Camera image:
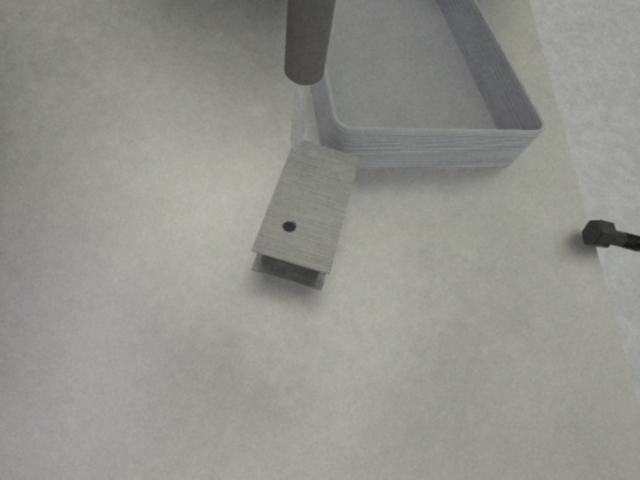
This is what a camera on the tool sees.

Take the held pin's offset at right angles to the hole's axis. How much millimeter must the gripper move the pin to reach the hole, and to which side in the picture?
3.2 mm to the right
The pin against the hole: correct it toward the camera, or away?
away
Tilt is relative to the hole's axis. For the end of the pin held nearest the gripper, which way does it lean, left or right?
left
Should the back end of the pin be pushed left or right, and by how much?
Right, 2°
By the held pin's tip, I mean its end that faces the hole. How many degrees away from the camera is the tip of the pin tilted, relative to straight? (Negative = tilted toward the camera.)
2°
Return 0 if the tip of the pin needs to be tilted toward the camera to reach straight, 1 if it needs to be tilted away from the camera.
0
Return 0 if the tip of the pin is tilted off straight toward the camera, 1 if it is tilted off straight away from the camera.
1
